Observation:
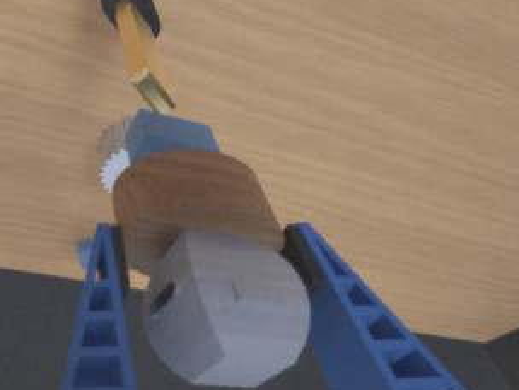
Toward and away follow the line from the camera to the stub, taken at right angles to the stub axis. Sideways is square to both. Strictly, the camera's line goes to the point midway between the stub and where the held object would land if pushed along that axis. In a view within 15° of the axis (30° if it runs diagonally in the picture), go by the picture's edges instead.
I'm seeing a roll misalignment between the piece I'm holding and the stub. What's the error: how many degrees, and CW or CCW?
33° CCW
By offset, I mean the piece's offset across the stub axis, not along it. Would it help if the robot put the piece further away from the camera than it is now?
No
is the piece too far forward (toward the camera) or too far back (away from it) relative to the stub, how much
too far back, 3.0 mm
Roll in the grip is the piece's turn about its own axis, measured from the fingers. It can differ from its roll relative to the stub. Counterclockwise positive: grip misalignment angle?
-14°
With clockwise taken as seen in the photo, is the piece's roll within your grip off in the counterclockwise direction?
No
